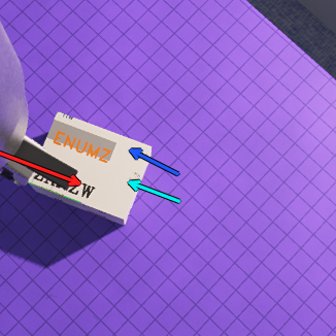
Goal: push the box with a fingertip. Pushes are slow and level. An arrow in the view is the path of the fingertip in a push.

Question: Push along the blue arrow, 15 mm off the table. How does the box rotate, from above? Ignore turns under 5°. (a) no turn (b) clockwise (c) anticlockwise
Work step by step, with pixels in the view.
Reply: The push goes from [177, 173] to [131, 150].
In the view, it goes mostly left.
The center of mass is at [92, 170].
The push's line passes above the center of mass.
Pushing left, above the center of mass, turns it counterclockwise.
Answer: c
